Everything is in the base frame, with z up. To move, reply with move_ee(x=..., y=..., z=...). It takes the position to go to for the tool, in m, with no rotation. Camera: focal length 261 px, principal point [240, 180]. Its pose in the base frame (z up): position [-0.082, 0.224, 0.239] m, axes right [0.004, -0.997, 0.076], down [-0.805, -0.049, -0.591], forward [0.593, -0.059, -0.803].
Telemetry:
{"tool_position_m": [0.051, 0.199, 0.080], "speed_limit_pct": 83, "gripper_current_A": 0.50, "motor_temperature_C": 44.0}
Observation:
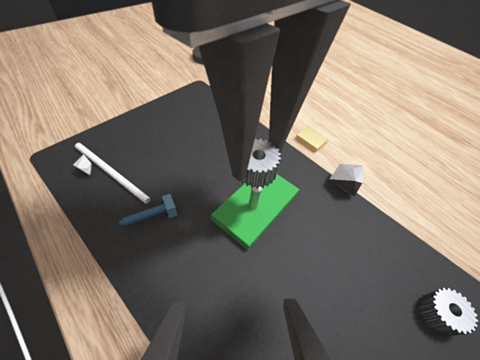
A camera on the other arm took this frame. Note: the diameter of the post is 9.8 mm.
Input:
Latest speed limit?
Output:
83%
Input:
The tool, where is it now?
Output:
[0.051, 0.199, 0.080]
